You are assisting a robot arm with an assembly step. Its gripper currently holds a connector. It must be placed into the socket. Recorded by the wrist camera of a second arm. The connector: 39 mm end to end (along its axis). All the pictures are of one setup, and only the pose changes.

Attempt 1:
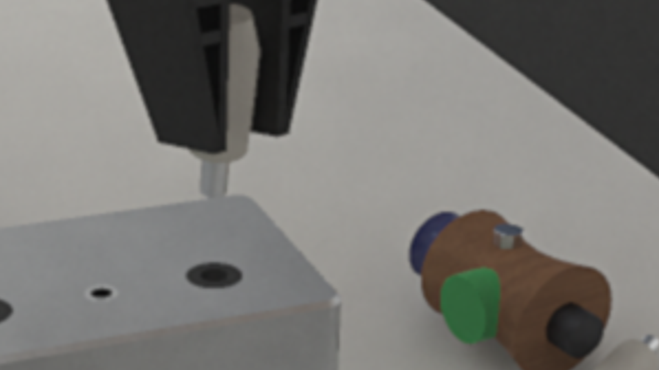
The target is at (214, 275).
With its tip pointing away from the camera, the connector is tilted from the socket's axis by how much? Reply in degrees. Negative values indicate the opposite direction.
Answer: +11

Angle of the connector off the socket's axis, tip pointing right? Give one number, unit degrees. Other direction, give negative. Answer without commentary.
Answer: -5
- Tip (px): (212, 193)
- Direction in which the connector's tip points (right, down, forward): [-0.07, 0.78, 0.62]
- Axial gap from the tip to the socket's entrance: 17.4 mm

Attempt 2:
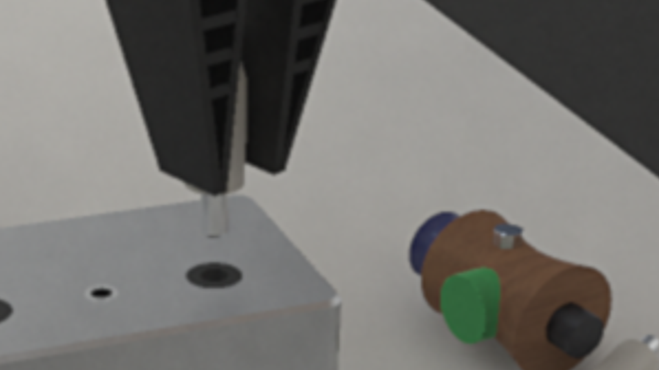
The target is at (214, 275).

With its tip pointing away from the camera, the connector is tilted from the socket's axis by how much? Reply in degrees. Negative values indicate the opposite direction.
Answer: 0

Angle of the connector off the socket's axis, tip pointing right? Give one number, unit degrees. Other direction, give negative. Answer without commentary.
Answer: 0
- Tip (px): (214, 233)
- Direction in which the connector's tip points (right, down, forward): [0.01, 0.89, 0.46]
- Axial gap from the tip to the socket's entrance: 9.3 mm

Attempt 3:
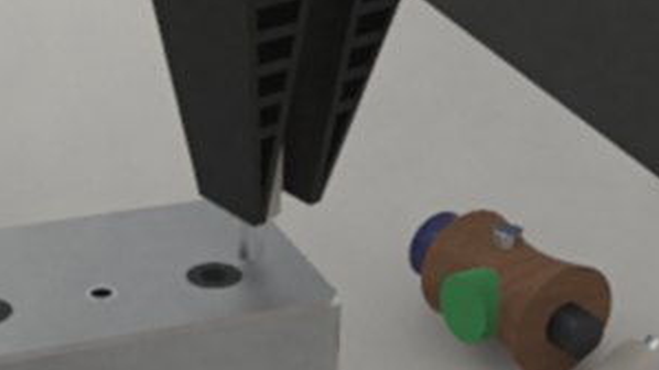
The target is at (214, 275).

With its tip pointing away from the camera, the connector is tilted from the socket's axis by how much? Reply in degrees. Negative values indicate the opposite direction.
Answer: 0

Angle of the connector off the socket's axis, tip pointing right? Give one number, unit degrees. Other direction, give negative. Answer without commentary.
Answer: 0
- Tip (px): (250, 258)
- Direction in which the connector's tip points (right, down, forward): [0.00, 0.89, 0.46]
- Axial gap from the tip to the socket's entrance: 1.3 mm

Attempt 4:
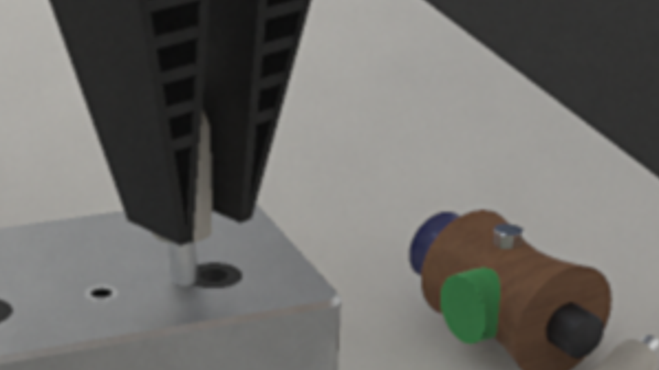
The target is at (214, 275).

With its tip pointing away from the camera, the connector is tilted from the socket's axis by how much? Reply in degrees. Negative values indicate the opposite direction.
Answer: -3

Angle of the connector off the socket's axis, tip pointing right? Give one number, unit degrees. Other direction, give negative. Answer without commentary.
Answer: +2
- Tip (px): (184, 282)
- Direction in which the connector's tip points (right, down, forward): [0.04, 0.91, 0.42]
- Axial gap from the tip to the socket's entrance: 0.3 mm

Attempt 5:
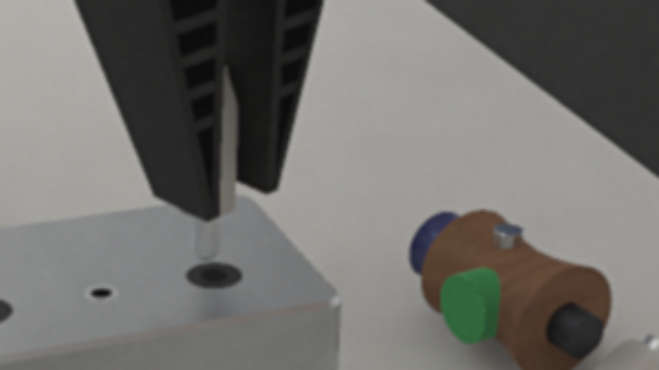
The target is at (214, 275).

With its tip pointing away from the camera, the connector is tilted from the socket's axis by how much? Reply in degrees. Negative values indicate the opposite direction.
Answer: 0

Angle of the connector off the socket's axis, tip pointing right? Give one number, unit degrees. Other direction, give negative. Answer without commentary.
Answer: 0
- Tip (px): (206, 255)
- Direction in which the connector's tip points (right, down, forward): [0.01, 0.89, 0.46]
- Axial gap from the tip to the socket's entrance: 3.7 mm

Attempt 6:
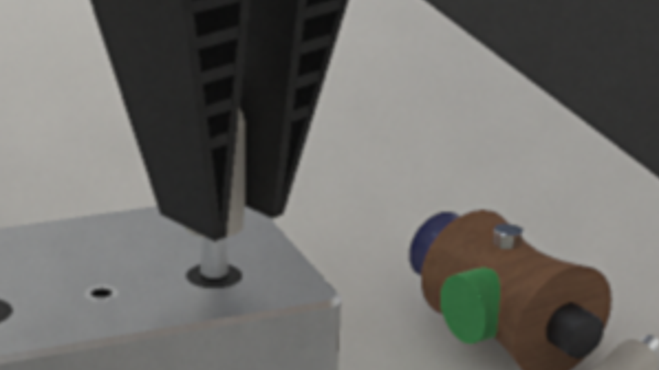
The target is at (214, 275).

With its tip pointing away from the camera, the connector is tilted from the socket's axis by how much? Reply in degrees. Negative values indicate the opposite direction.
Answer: 0

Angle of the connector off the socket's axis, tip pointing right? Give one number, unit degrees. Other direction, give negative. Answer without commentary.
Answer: 0
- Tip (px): (214, 274)
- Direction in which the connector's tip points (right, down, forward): [0.01, 0.89, 0.47]
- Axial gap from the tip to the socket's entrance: 0.2 mm

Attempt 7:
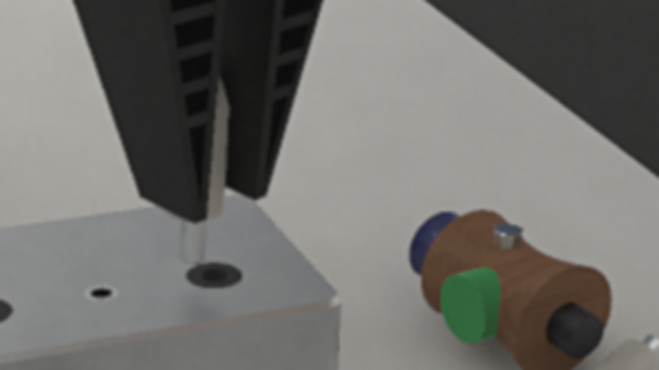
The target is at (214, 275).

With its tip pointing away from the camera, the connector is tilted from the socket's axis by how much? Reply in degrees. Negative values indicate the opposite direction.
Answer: -2

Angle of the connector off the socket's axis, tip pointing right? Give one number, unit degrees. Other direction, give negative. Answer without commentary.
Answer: -2
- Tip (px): (191, 260)
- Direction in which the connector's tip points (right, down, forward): [-0.03, 0.90, 0.43]
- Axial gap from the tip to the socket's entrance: 5.4 mm

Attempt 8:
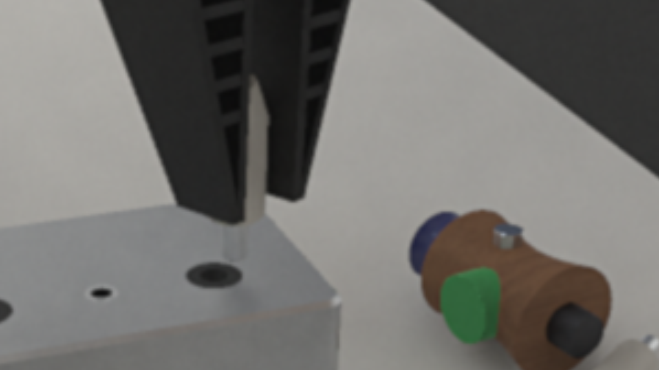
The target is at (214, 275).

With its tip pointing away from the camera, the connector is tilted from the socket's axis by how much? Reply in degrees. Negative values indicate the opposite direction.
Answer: +8

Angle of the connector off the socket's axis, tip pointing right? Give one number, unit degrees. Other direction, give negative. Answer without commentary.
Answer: 0
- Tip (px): (234, 257)
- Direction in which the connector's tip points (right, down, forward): [0.01, 0.82, 0.57]
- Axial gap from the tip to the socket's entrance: 4.0 mm
